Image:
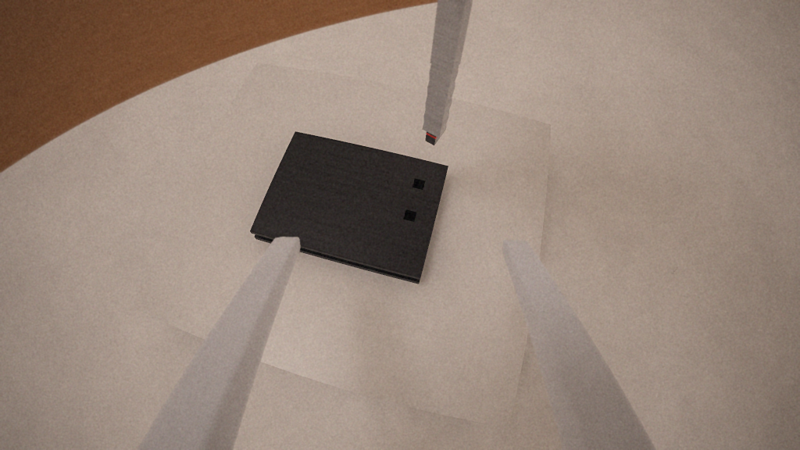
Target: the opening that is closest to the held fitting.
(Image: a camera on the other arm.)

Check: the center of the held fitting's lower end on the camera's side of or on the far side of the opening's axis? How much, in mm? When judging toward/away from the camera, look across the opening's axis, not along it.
Far side, 4.2 mm
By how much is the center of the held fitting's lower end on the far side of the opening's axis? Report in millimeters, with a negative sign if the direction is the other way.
4.2
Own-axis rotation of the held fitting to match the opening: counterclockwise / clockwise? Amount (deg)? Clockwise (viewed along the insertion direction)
Hard to tell from this view: somewhere between 5° clockwise and 25° counterclockwise. I'd look again from closer, or from another side.
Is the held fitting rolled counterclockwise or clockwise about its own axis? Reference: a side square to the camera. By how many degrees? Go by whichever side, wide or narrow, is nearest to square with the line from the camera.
Can't tell exactly from this view: somewhere between 48° clockwise and 18° clockwise. A closer look or another angle would help.
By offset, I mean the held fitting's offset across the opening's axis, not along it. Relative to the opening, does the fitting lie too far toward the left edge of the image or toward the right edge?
It lies too far toward the right edge.
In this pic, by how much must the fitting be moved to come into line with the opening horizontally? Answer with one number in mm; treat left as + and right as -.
+2.5 mm
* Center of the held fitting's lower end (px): (432, 139)
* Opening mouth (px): (418, 183)
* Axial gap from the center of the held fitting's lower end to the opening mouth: 26.9 mm
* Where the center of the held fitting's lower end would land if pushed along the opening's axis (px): (426, 176)
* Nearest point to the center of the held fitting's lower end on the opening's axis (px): (424, 147)
